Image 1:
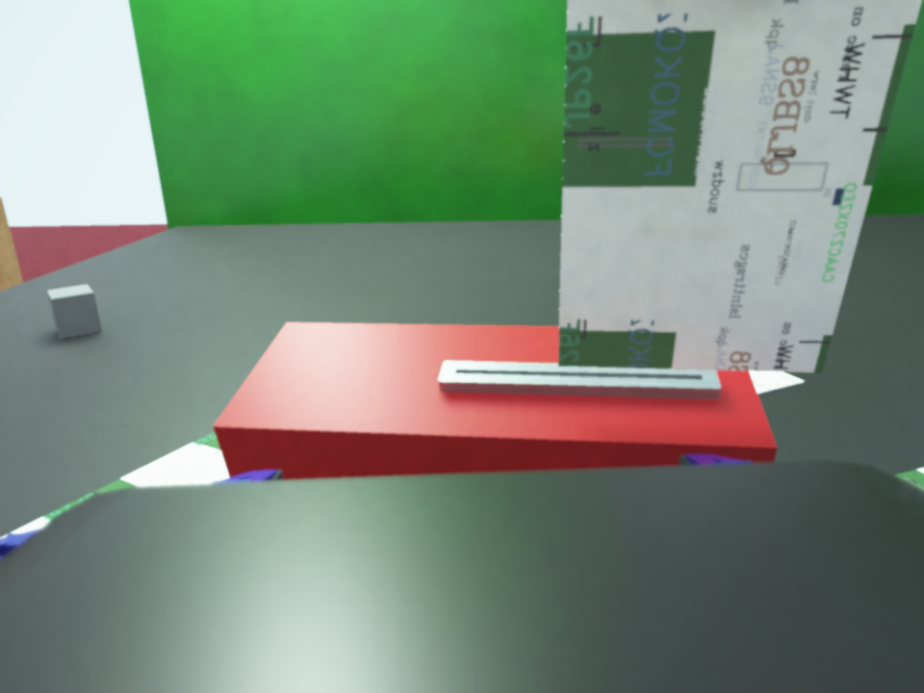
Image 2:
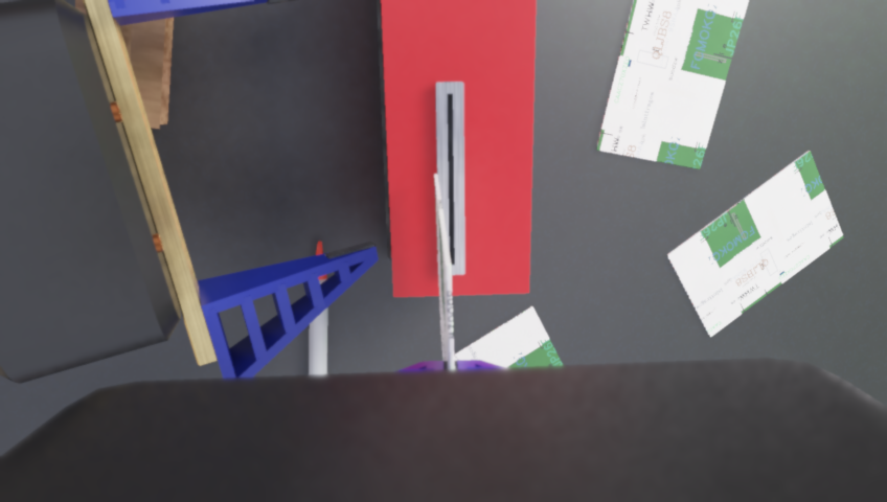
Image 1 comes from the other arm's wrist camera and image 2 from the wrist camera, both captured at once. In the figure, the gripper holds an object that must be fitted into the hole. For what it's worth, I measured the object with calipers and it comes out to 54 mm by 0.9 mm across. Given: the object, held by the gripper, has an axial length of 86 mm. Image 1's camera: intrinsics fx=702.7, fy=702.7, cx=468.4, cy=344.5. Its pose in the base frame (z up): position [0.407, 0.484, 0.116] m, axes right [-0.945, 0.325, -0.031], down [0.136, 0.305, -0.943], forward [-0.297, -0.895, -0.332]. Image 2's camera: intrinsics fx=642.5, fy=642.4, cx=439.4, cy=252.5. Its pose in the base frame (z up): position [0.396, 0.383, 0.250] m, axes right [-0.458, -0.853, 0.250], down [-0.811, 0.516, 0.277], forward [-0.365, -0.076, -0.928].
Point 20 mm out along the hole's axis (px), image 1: (577, 295)
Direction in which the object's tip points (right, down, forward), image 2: [-0.03, -0.30, 0.95]
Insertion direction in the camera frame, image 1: [0.06, 0.85, 0.52]
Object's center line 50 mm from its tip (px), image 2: (445, 320)
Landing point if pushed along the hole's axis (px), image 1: (684, 388)
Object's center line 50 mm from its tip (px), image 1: (721, 130)
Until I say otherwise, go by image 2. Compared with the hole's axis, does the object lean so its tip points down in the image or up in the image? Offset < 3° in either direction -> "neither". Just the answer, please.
neither
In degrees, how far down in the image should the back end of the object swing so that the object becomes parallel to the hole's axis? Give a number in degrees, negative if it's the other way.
-1
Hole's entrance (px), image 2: (451, 182)
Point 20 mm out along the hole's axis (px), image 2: (455, 195)
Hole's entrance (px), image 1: (575, 374)
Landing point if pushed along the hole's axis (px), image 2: (438, 253)
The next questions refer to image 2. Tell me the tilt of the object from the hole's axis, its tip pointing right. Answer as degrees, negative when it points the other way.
1
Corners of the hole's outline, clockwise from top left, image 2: (447, 95), (453, 95), (454, 263), (449, 263)
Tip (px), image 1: (686, 368)
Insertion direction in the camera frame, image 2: [-0.04, -0.29, 0.96]
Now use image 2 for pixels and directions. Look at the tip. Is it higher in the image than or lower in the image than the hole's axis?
Lower
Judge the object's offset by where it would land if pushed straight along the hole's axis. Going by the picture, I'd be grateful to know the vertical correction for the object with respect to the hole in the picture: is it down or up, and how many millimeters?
Up, 23.2 mm
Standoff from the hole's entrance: 5.0 mm
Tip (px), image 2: (439, 257)
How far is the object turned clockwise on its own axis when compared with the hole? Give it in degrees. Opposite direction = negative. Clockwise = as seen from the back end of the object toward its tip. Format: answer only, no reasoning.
-1
